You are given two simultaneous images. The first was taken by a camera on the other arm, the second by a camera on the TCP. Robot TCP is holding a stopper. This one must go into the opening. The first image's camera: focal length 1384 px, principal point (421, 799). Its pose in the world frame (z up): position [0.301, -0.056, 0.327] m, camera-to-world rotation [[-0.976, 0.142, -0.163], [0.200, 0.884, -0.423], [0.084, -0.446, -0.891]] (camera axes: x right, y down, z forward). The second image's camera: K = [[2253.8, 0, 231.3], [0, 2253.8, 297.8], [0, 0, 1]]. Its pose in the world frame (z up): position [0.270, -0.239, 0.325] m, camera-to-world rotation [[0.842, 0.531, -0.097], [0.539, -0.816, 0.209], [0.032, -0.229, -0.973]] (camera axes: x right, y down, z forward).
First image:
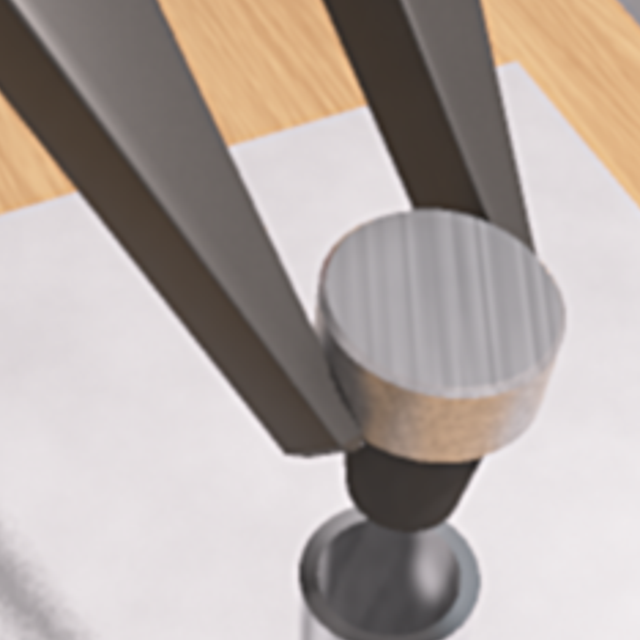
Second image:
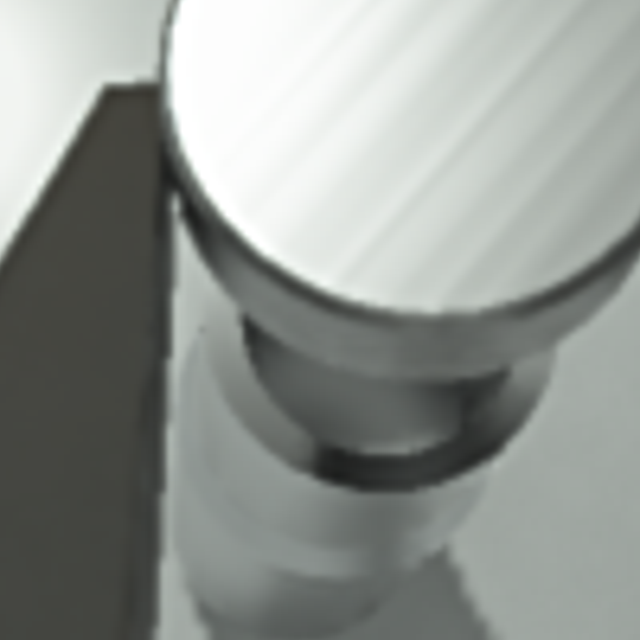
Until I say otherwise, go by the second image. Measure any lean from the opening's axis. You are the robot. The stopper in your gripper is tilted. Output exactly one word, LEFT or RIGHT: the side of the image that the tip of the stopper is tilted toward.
RIGHT
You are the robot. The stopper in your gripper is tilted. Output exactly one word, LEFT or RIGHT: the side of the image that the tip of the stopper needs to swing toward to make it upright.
LEFT
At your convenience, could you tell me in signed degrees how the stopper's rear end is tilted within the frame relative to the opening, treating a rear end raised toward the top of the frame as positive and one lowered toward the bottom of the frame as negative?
+2.7°
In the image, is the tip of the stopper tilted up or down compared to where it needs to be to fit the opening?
down
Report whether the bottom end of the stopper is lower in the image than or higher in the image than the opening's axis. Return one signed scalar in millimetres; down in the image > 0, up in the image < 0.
0.1
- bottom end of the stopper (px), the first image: (403, 484)
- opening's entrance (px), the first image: (389, 575)
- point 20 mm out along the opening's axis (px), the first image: (397, 500)
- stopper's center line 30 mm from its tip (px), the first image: (433, 344)
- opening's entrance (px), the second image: (381, 315)
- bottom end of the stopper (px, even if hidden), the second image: (397, 250)
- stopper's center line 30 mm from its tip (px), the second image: (421, 115)
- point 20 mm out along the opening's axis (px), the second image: (405, 259)
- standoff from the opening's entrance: 23.1 mm
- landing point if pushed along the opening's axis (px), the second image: (370, 316)
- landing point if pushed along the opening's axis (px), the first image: (393, 572)
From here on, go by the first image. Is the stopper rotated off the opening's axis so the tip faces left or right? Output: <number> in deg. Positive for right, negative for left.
-3.9
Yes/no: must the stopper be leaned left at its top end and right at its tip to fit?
yes
